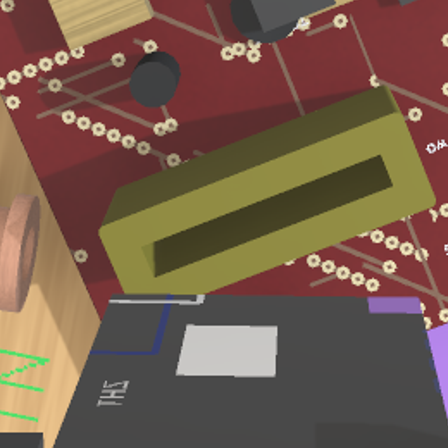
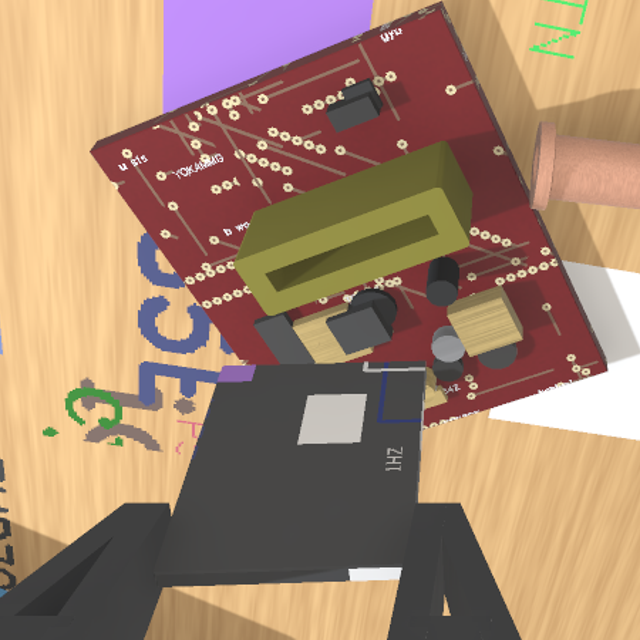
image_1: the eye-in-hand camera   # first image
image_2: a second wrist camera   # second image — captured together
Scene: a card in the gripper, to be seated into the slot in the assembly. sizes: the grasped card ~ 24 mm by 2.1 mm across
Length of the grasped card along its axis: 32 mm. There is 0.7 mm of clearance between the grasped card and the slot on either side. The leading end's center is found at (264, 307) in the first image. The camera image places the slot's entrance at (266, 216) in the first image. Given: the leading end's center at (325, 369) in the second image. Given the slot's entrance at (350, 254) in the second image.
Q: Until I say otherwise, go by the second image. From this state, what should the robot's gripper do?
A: Roll the card 22° counterclockwise, as seen from its tail end. Then push it straight in.
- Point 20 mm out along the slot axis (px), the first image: (266, 288)
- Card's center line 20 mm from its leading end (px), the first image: (255, 430)
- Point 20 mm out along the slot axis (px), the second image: (330, 341)
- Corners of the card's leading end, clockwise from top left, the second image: (222, 364), (425, 359), (426, 373), (225, 378)
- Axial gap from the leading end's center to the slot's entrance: 0.0250 m
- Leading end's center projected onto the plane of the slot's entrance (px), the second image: (351, 256)
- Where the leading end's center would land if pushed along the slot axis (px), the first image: (265, 213)
